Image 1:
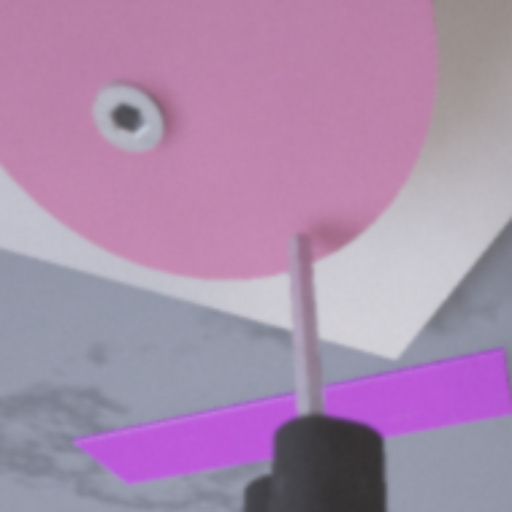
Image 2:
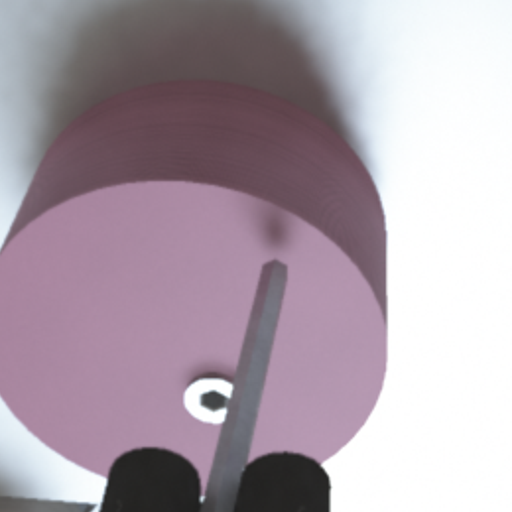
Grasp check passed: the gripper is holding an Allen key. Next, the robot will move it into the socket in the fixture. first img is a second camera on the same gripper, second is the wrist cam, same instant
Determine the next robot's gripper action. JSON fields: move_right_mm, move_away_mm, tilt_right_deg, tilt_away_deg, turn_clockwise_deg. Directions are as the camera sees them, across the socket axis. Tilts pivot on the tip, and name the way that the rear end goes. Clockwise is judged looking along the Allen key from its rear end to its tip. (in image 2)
{"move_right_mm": -6.1, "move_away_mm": 27.5, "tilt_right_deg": 4, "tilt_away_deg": 2, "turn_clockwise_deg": 3}
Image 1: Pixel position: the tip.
(299, 241)
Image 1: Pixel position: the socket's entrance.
(128, 120)
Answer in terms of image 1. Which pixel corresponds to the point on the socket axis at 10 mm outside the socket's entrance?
(119, 174)
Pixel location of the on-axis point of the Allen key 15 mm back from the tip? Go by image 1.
(304, 315)
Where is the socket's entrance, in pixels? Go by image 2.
(213, 401)
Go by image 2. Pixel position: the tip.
(275, 269)
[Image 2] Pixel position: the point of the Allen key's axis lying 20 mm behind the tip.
(254, 360)
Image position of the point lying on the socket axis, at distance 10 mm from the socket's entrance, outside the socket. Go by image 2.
(205, 449)
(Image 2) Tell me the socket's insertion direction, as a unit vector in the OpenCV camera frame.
[0.03, -0.53, 0.85]
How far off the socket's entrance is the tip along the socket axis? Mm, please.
2 mm
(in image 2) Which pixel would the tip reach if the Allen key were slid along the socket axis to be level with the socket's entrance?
(276, 263)
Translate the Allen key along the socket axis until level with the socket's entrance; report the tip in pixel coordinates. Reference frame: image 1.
(299, 234)
